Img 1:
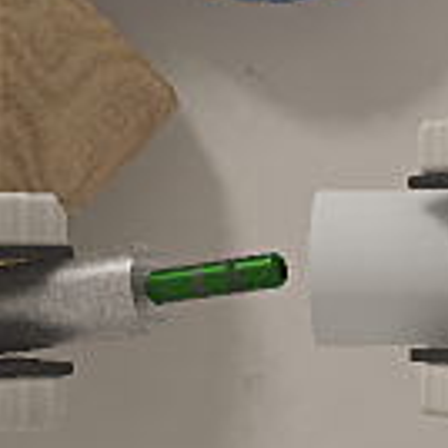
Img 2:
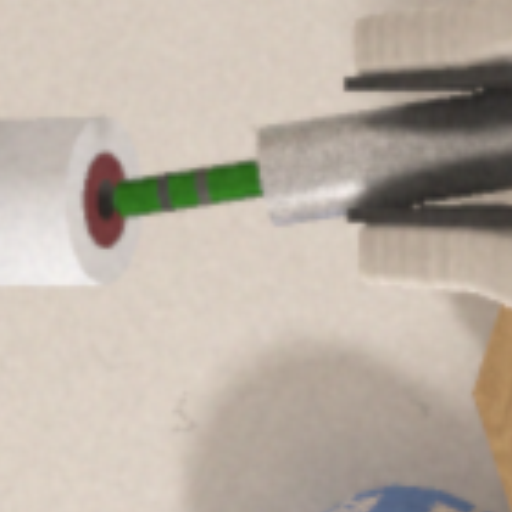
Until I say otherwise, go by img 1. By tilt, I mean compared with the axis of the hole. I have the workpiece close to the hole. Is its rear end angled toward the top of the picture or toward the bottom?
Bottom
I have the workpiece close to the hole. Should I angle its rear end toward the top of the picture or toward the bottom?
Top
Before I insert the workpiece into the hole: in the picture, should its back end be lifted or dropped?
Lifted
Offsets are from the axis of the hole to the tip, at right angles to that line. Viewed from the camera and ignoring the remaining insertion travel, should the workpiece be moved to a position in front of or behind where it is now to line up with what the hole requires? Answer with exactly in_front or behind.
behind
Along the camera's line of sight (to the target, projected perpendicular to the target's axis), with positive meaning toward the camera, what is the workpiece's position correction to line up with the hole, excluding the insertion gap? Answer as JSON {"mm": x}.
{"mm": -3.8}
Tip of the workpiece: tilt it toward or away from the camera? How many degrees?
Away, 12°
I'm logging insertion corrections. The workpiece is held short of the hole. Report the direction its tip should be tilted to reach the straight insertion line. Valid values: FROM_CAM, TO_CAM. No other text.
FROM_CAM
